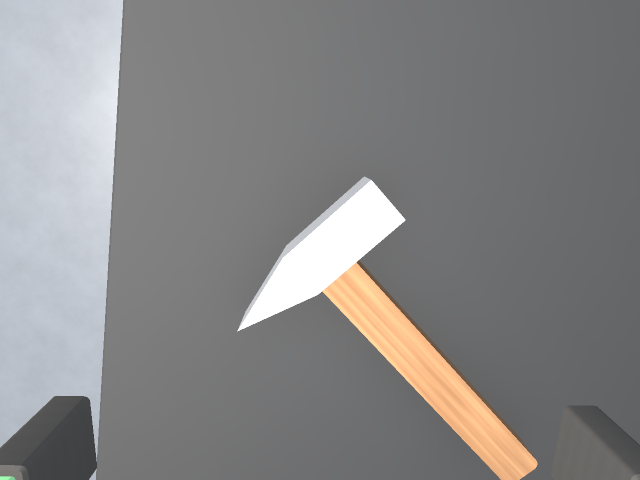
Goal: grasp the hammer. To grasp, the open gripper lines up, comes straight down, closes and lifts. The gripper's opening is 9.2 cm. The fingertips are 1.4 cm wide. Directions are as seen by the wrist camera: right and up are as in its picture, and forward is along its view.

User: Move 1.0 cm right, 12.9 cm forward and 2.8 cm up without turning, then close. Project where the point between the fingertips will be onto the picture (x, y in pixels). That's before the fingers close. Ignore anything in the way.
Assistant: (341, 261)

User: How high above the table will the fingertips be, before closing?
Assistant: 1.5 cm

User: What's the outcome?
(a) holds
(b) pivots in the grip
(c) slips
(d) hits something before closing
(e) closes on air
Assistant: a
